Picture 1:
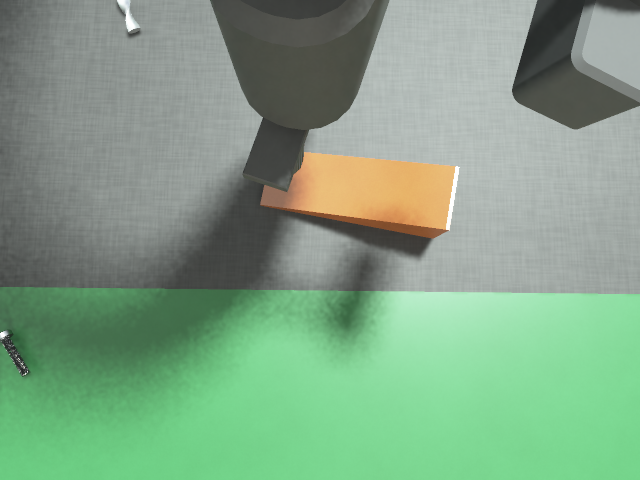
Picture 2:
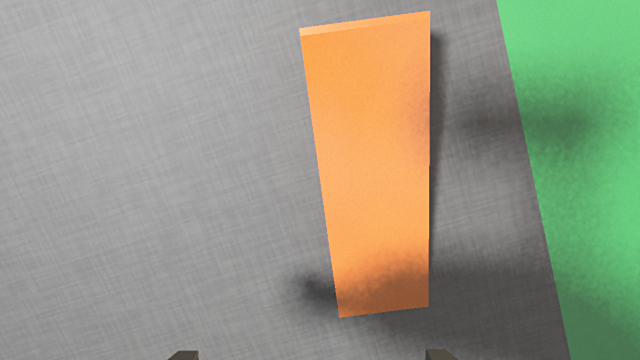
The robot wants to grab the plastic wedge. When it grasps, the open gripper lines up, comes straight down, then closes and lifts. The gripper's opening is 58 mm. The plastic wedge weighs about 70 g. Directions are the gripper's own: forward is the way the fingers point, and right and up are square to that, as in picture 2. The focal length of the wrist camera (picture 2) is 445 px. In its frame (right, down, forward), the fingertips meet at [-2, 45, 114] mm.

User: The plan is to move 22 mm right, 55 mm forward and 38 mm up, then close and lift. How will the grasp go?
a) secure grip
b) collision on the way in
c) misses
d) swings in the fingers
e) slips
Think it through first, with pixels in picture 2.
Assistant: Open fingertips: [293, 165] and [456, 165]
Their height above the table: 11 mm
Way in: clear.
The fingers overlap it by 12 mm from their tips.
Width at the pads: 36 mm
Once gripped, the pads press on it about 10° from head-on.
Weight: about 70 g
Center of mass: [368, 145], 7 mm horizontally from the middle of where it's gripped
The pads can hold that.
Answer: a

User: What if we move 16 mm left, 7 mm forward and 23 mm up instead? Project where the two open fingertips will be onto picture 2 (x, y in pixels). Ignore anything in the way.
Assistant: [136, 262] and [360, 261]

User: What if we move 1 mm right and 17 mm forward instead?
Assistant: [215, 320] and [413, 318]

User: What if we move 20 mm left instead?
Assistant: [119, 357] and [347, 355]

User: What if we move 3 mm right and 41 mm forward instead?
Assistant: [238, 282] and [405, 281]

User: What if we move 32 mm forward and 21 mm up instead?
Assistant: [220, 233] and [404, 233]

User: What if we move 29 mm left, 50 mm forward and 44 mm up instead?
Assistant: [141, 152] and [312, 152]

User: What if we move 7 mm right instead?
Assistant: [226, 356] and [453, 354]
